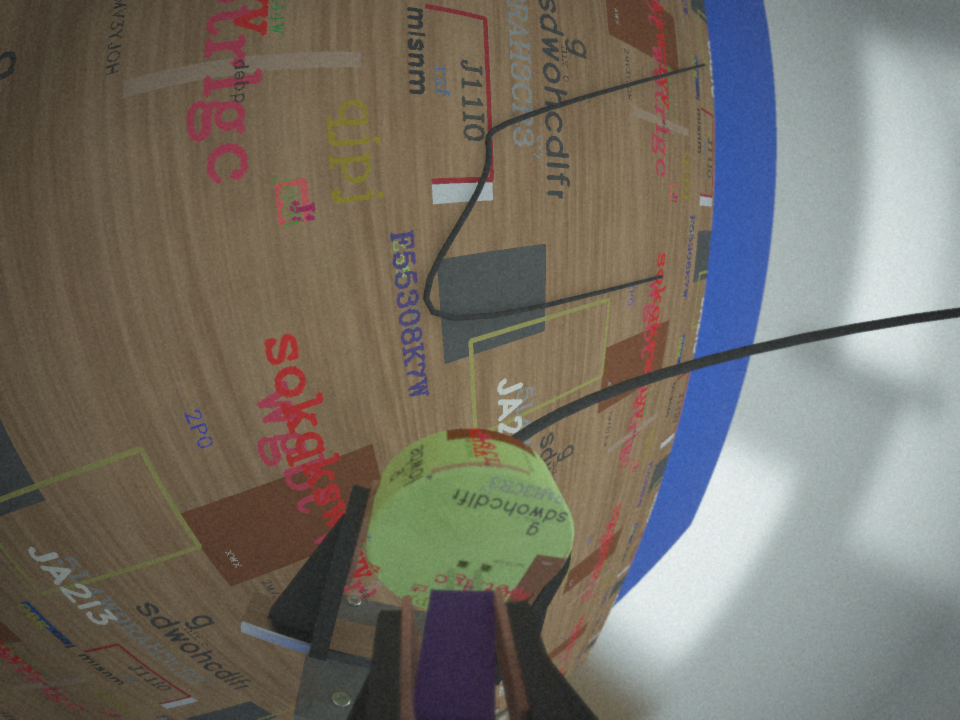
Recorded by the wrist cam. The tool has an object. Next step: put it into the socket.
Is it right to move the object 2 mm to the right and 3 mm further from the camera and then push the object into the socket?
Not yet. Tilt the object's rear end 7.9° to the right and 2.5° further from the camera, pivoting on its tip. Turn it 22.0° clockwise, as seen from its rear end. Then make that move, and push it straight in.
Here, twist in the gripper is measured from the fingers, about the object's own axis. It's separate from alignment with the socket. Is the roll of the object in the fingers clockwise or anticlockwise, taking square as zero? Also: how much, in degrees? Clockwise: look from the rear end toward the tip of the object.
Clockwise, 0.1°
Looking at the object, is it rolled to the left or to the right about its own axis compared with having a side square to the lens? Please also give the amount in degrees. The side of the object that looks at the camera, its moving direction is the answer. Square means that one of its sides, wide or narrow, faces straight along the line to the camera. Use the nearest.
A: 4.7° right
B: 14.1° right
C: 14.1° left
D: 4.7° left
D
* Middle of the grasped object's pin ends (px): (465, 571)
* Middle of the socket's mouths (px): (474, 567)
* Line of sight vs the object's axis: 46.2°
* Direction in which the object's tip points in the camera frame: [0.02, -0.25, 0.97]
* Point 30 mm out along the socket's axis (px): (496, 695)
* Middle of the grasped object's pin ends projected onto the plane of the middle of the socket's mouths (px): (463, 558)
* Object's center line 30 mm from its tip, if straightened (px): (485, 711)
